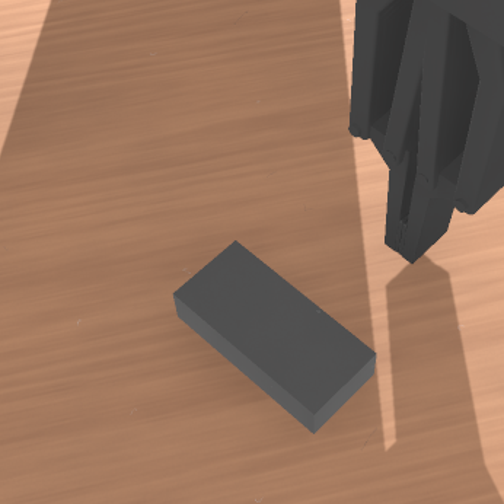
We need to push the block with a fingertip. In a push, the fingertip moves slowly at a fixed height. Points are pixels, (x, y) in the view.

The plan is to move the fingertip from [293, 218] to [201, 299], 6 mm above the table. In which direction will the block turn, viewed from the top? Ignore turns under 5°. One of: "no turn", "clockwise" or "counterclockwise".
counterclockwise
